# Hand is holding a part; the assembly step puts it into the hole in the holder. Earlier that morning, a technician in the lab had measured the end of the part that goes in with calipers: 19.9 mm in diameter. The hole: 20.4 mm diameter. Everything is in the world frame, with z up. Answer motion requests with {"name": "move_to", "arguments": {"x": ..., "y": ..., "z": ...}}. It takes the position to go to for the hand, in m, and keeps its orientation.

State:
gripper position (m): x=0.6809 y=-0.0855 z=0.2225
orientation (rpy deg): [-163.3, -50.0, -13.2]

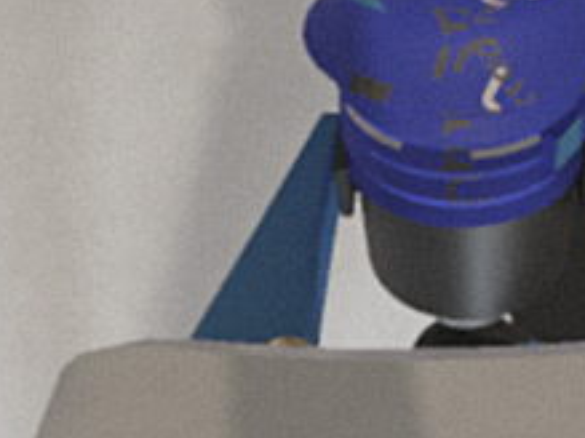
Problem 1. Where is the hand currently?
x=0.6809 y=-0.0855 z=0.2225
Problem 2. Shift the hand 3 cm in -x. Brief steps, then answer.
Now at x=0.6809 y=-0.0855 z=0.2225
Move by x=-0.0300 y=0.0000 z=0.0000
x: 0.6809 - 0.0300 = 0.6509
y: -0.0855 + 0.0000 = -0.0855
z: 0.2225 + 0.0000 = 0.2225
Answer: {"name": "move_to", "arguments": {"x": 0.6509, "y": -0.0855, "z": 0.2225}}
